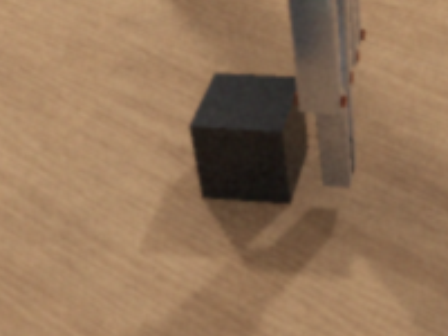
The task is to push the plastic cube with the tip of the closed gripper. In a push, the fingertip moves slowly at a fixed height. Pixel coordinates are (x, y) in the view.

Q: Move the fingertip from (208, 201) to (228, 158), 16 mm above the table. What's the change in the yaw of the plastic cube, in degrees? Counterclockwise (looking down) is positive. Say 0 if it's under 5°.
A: -9
